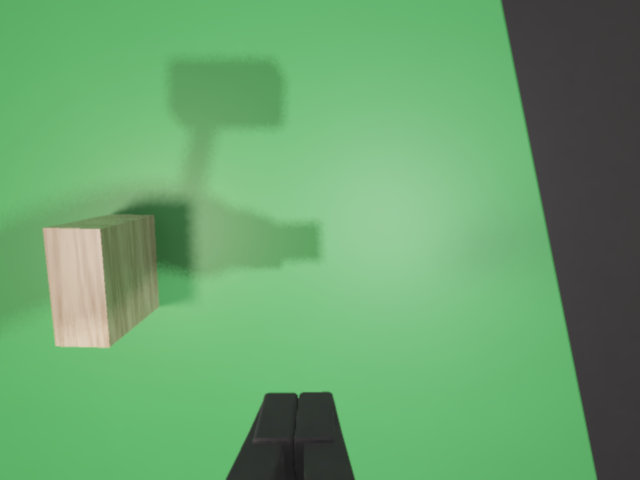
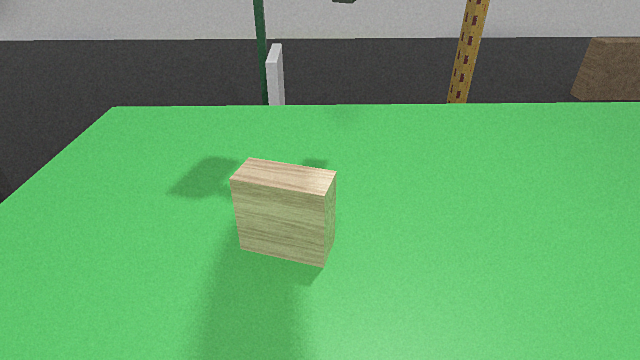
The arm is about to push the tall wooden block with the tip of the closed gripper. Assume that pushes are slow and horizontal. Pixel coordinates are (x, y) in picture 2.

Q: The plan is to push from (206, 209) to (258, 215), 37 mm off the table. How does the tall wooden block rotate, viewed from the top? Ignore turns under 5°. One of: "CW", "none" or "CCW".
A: CCW

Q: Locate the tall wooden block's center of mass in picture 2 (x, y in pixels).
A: (286, 212)
